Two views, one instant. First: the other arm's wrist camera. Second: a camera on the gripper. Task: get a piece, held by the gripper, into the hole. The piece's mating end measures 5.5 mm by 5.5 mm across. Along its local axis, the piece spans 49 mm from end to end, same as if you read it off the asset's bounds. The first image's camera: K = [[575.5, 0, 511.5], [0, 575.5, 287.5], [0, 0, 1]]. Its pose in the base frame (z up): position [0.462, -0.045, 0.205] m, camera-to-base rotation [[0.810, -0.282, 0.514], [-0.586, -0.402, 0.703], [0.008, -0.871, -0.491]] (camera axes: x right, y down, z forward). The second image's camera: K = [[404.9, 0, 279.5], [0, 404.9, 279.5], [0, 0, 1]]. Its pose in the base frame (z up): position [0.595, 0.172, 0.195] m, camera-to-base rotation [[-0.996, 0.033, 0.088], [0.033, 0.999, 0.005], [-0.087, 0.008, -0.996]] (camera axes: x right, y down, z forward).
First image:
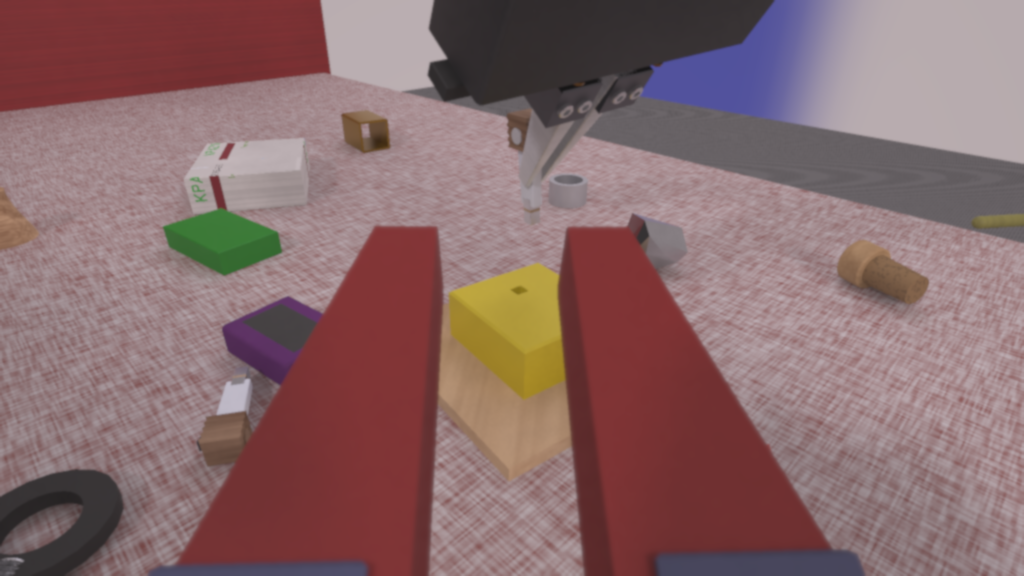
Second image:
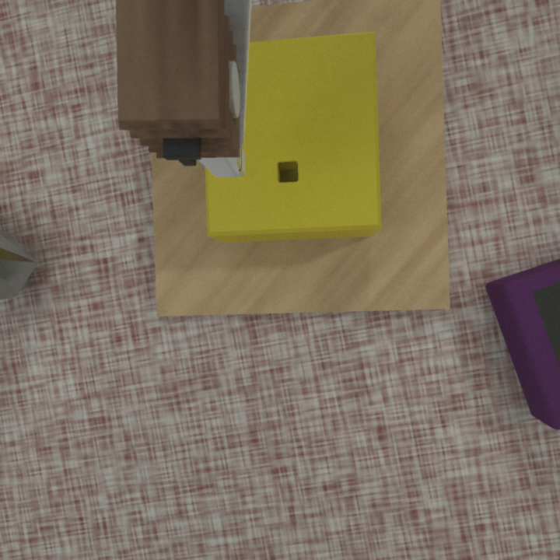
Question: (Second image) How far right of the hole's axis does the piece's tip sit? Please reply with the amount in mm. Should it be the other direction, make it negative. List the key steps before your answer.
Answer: Tip at [233, 164], hole at [287, 171]
Gap along the axis ≈ 29.4 mm
Pushed straight in, it lands at [252, 191]
Its miss has a component of 35.0 px left
Scale that way ≈ 3.3 px/mm
Offset = 35.0 / 3.3 = 10.6 mm
Answer: -10.6
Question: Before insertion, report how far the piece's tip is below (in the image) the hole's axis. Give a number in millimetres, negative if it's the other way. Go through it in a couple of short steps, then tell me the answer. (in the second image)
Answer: Tip at [233, 164], hole at [287, 171]
Gap along the axis ≈ 29.4 mm
Pushed straight in, it lands at [252, 191]
Its miss has a component of 19.1 px down in the image
Scale that way ≈ 3.32 px/mm
Offset = 19.1 / 3.32 = 5.8 mm
Answer: +5.8
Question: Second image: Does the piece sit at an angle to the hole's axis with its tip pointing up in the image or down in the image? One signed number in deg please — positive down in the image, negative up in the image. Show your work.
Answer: Tip at [233, 164]
30 mm back along its center line: [204, 118]
If it were straight, that would be at [194, 112]
The difference has a component of 6.6 px down in the image
At about 6.4 px/mm, that's 6.6 / 6.4 = 1.0 mm
Its top leans asin(1.0 / 30) = 2° that way, so its tip points up in the image
Answer: -2
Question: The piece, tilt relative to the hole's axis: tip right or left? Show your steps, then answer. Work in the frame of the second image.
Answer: Tip at [233, 164]
30 mm back along its center line: [204, 118]
If it were straight, that would be at [194, 112]
The difference has a component of 9.8 px right
At about 6.25 px/mm, that's 9.8 / 6.25 = 1.6 mm
Its top leans asin(1.6 / 30) = 3° that way, so its tip points left
Answer: Left
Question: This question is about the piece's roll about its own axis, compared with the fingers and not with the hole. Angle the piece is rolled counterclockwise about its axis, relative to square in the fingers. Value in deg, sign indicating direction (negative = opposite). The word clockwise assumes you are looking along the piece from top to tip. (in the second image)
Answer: 0
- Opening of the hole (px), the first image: [519, 289]
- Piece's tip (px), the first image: [532, 222]
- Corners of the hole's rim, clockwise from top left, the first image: [510, 289], [520, 285], [528, 290], [517, 294]
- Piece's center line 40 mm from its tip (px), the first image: [528, 134]
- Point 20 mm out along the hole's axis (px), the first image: [519, 250]
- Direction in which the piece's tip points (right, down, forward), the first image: [0.05, 0.87, 0.49]
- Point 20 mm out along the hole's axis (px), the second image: [282, 151]
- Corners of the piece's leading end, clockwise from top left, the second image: [221, 153], [244, 152], [245, 176], [221, 176]
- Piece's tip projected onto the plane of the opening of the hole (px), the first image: [530, 278]
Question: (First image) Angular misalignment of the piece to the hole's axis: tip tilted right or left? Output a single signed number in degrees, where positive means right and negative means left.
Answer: +4
